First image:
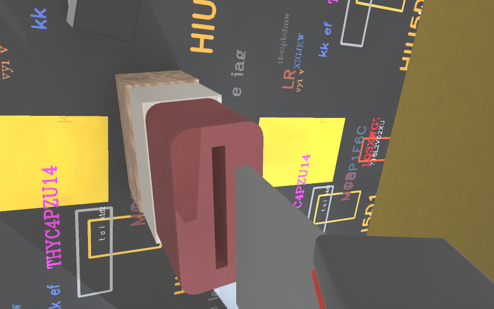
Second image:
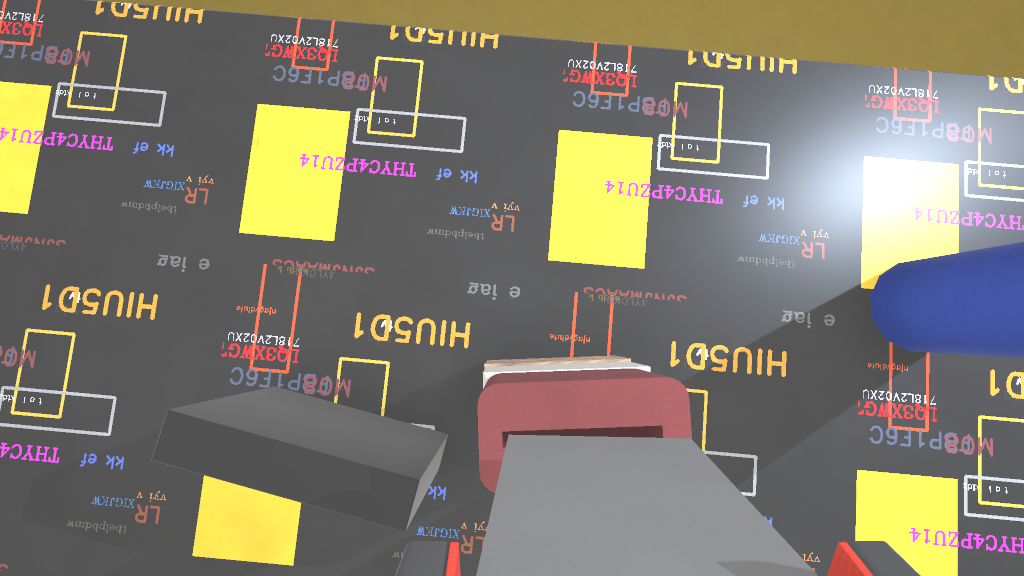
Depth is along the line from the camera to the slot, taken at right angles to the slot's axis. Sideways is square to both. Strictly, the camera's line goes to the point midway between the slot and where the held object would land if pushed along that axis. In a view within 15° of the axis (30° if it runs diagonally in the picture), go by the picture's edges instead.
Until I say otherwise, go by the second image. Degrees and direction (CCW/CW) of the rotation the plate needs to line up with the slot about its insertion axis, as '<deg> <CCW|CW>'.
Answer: 2 CCW

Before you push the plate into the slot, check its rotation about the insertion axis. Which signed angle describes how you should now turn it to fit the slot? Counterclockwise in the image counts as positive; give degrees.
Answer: +2°

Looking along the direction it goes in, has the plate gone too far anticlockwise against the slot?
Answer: No

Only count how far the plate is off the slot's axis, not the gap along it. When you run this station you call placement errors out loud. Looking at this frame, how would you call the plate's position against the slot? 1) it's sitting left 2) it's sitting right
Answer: 2

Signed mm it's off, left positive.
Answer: -2 mm

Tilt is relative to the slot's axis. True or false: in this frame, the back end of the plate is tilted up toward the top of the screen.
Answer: False

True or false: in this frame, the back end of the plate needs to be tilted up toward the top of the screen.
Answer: True

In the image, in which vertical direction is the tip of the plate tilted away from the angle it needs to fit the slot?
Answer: Up

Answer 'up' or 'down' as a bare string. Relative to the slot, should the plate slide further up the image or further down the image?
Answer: down

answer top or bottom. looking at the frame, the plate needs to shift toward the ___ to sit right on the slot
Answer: bottom

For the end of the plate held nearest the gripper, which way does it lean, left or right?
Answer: left

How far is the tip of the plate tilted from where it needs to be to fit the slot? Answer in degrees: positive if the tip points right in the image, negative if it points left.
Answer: +4°
